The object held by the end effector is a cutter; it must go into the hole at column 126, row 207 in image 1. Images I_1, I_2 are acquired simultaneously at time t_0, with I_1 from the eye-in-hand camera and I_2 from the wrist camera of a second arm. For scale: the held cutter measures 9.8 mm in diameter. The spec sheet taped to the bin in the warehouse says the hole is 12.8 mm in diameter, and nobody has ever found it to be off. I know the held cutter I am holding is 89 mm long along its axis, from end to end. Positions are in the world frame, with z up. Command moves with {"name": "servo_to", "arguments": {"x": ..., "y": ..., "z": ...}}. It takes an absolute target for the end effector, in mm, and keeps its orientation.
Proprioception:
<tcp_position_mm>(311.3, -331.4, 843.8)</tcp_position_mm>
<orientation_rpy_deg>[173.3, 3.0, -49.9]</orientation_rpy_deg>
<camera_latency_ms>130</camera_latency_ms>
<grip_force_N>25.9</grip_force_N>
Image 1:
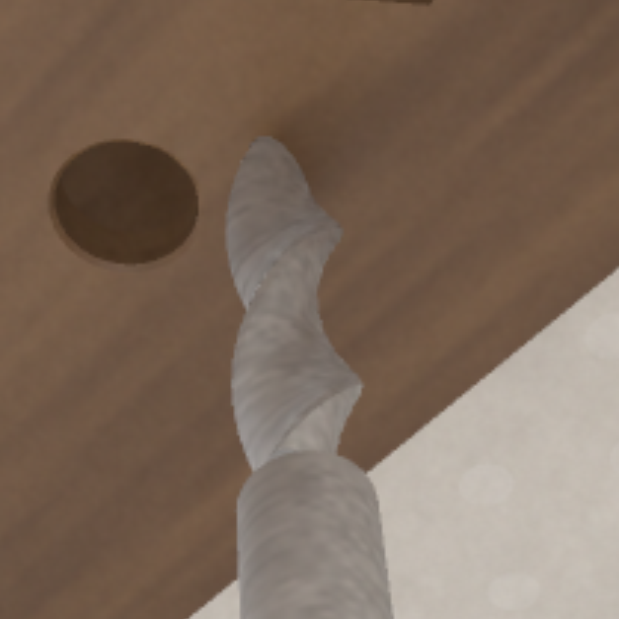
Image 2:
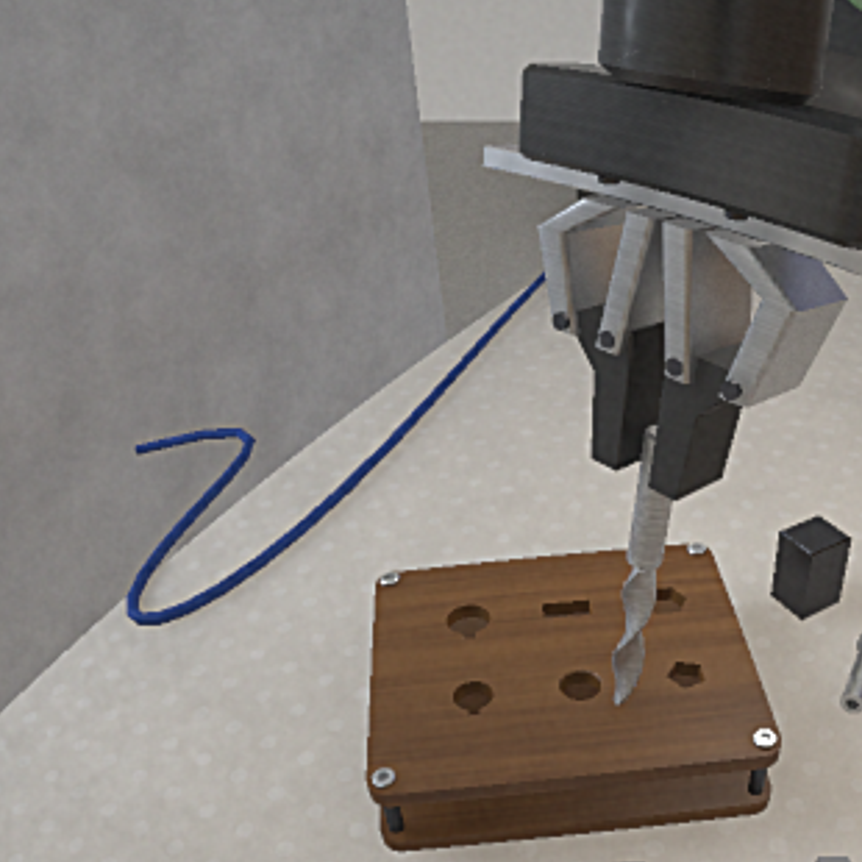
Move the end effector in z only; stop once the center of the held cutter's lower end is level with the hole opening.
{"name": "servo_to", "arguments": {"x": 311.3, "y": -331.4, "z": 842.2}}
